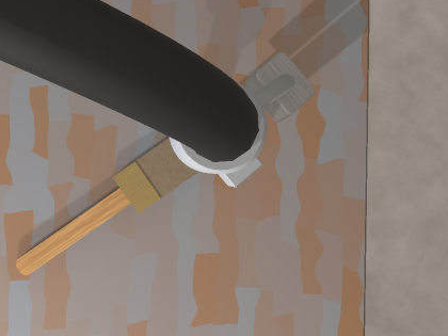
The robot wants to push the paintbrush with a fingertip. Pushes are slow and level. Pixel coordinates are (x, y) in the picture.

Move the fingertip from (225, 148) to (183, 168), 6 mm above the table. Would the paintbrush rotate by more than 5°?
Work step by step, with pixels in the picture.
In the picture, it goes mostly left.
The center of mass is at (119, 199).
The push's line passes through the center of mass.
Pushing left, through the center of mass, slides it with almost no turn.
Answer: No
